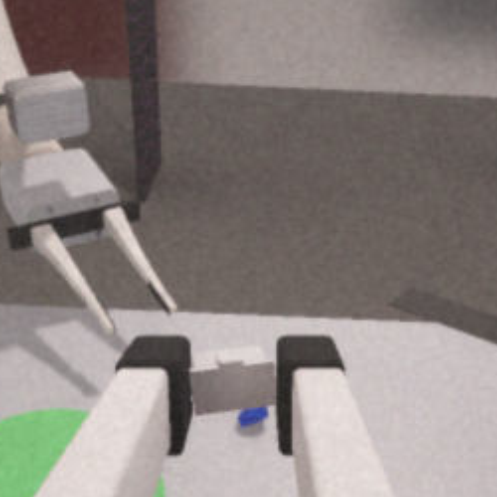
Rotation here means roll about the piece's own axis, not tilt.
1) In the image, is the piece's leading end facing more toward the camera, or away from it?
away

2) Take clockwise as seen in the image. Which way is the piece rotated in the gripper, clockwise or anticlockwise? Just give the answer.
anticlockwise

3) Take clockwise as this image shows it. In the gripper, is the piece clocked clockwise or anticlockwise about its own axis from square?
anticlockwise

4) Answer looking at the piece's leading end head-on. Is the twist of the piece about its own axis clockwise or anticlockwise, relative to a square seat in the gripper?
clockwise

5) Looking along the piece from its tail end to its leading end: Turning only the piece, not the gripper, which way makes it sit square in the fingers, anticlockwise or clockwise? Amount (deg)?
clockwise, 5.2 deg
